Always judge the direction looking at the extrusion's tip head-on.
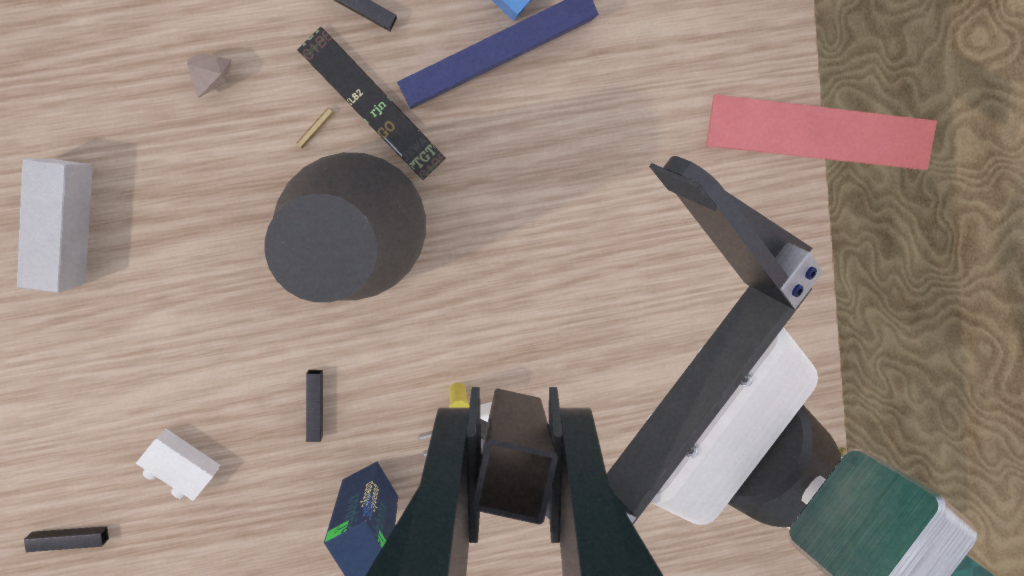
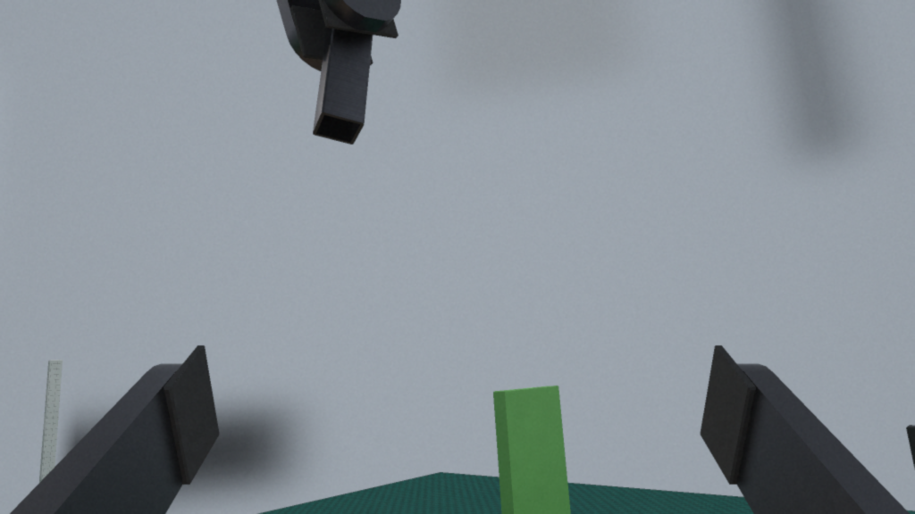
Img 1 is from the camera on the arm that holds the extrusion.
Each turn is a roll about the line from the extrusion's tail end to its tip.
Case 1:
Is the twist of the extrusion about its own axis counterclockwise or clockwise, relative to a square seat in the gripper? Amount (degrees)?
counterclockwise, 12 degrees
